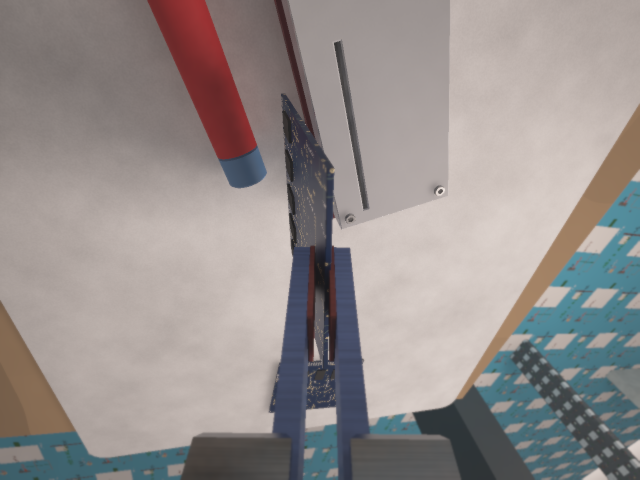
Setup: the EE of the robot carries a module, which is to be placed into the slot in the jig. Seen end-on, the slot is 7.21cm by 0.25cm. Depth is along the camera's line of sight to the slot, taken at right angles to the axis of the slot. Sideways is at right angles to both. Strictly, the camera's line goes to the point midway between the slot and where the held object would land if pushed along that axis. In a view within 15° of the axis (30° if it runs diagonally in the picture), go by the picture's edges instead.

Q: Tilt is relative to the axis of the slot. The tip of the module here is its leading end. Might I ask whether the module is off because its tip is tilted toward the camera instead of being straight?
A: Yes
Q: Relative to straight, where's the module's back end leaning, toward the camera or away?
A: It's leaning away from the camera.
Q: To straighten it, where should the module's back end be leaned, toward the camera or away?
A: It should be leaned toward the camera.
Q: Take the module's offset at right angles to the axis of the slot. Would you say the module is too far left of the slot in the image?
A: Yes
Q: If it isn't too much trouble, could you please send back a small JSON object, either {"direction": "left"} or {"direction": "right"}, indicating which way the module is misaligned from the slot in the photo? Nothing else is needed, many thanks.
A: {"direction": "left"}
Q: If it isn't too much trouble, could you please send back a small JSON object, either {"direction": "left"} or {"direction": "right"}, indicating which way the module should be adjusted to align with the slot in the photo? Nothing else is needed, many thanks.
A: {"direction": "right"}
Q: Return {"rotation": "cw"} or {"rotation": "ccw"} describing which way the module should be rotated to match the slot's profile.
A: {"rotation": "ccw"}
